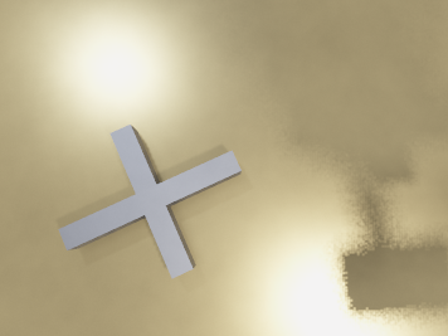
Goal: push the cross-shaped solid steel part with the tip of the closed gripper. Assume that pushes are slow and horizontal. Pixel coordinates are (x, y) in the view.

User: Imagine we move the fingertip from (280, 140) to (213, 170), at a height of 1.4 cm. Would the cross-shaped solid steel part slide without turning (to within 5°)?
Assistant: Yes.
